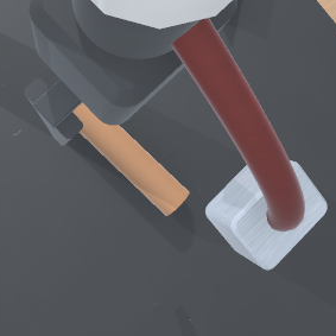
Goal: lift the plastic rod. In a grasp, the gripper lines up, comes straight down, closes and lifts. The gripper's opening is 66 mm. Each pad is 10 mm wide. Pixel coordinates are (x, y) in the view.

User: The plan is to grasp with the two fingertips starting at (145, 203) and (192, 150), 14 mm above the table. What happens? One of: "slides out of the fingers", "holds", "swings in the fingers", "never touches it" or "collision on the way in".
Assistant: holds
